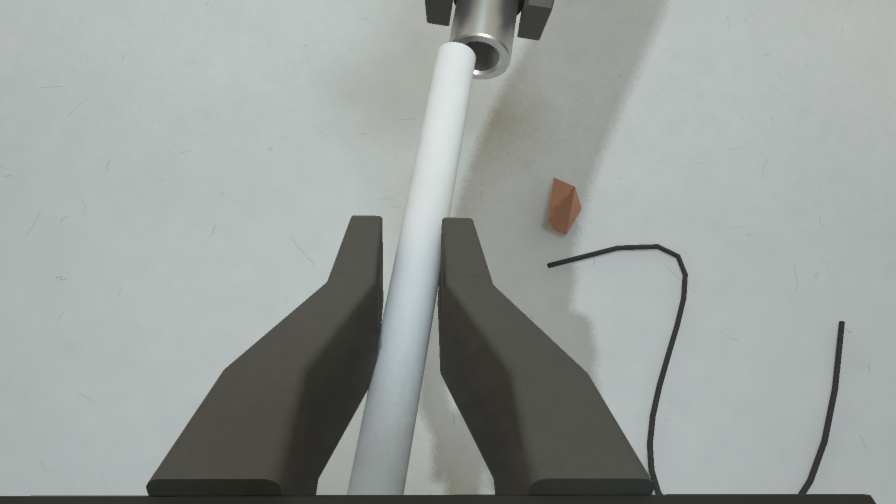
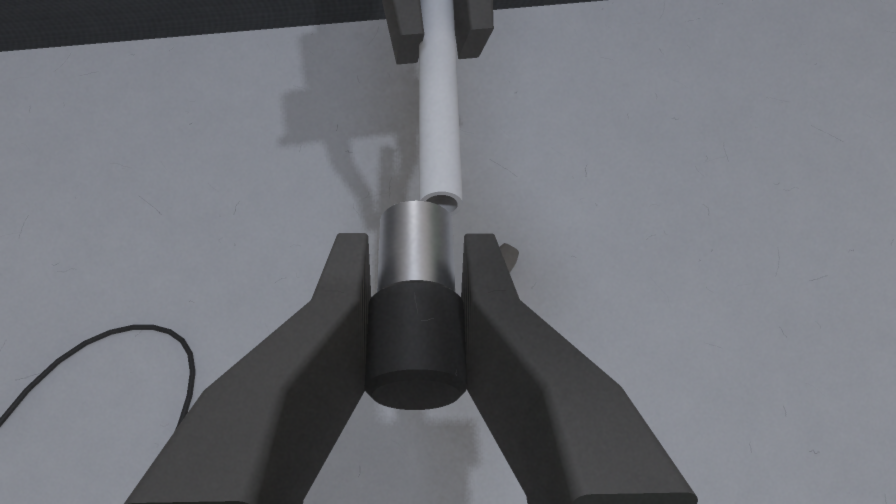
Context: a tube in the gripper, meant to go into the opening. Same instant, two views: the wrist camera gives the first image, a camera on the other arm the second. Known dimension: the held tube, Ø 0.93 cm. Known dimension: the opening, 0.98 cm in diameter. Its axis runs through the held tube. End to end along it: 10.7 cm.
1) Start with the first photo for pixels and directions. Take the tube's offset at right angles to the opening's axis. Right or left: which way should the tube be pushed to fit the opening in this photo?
It should be pushed to the right.

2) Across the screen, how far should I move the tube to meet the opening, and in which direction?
5.3 mm to the right

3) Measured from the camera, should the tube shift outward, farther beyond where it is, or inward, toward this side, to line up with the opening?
Outward

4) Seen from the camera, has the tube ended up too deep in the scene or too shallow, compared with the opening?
Too shallow
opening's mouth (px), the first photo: [478, 58]
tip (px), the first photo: [456, 57]
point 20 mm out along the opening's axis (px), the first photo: [467, 126]
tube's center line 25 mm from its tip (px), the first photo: [439, 144]
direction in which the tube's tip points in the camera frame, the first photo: [0.15, -0.89, 0.43]
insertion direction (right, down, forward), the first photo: [0.14, -0.90, 0.42]
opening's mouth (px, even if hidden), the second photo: [416, 221]
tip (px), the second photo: [441, 205]
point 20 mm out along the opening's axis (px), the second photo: [416, 150]
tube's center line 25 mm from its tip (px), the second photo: [439, 118]
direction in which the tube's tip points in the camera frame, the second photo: [0.02, 0.85, -0.53]
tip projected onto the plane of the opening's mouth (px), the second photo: [441, 215]
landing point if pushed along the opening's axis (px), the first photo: [457, 48]

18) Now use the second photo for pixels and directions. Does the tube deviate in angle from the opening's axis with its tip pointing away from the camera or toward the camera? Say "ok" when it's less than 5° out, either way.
ok
